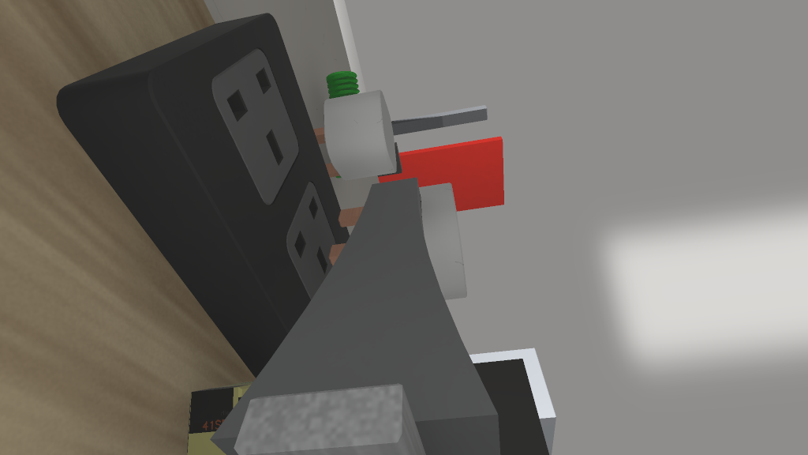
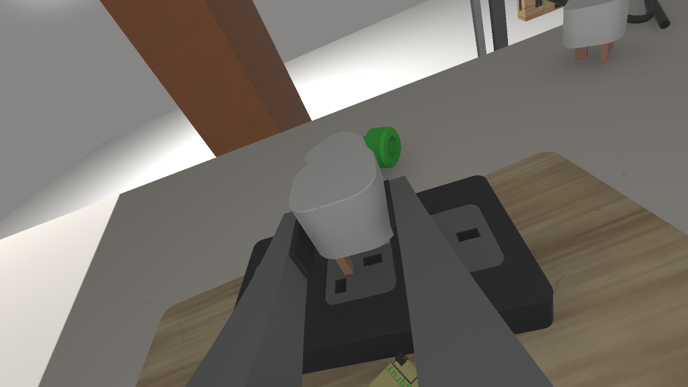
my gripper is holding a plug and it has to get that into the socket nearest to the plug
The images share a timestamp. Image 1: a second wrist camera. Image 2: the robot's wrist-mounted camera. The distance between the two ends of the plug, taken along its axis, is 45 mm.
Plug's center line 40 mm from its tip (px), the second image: [335, 184]
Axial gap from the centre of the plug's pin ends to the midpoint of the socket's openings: 8 mm
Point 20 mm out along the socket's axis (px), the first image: [368, 237]
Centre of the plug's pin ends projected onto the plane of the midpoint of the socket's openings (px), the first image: [323, 257]
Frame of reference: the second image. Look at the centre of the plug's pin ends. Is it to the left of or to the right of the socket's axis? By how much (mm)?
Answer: Right, 8 mm
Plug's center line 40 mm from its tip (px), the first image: [446, 241]
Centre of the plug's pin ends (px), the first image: [343, 255]
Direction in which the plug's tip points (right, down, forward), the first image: [-0.99, 0.14, 0.10]
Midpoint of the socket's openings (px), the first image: [316, 245]
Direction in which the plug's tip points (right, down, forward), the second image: [0.37, 0.74, 0.57]
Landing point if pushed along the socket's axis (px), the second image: [372, 257]
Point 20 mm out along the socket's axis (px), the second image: [343, 236]
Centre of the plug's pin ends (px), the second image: [367, 247]
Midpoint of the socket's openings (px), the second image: [358, 263]
